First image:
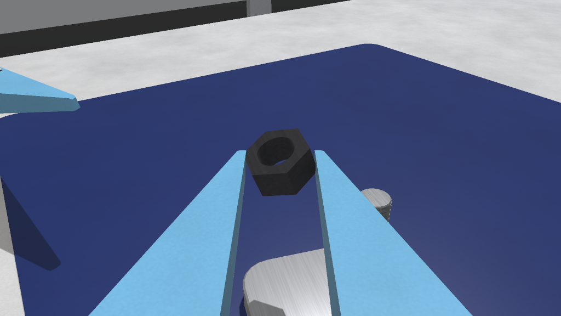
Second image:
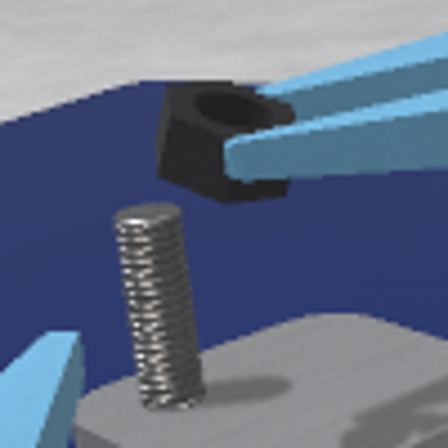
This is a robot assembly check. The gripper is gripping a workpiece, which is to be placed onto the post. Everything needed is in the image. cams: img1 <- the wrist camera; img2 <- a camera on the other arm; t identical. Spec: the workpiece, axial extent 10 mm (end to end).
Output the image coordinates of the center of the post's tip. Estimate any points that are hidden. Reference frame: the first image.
(374, 197)
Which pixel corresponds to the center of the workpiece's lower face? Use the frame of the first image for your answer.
(285, 173)
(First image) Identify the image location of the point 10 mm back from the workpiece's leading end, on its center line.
(275, 151)
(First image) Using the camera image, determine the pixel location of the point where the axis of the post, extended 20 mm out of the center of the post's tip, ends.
(381, 146)
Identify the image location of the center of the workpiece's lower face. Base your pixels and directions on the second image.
(219, 171)
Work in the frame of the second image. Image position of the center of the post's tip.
(147, 211)
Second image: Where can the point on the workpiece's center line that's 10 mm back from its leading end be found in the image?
(232, 110)
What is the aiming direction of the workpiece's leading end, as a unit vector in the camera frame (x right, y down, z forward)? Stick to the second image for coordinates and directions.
[-0.24, 0.83, 0.51]
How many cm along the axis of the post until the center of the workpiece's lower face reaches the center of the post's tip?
1.23 cm
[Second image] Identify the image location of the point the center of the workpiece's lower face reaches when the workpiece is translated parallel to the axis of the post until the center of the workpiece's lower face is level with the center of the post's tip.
(228, 250)
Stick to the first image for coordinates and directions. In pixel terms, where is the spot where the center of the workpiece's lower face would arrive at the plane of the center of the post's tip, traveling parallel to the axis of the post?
(284, 203)
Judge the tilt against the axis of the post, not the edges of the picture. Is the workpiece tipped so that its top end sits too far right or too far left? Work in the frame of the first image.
left
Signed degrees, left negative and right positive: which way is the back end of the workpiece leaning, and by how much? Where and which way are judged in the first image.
-15°
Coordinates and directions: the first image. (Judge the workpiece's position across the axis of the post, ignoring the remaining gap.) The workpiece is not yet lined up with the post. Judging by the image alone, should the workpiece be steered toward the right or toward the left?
Toward the right
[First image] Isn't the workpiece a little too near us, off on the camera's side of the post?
Yes
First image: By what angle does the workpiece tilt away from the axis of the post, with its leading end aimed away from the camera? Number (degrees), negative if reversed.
16
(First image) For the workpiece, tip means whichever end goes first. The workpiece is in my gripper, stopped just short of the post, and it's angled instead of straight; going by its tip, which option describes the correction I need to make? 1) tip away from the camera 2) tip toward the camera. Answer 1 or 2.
2
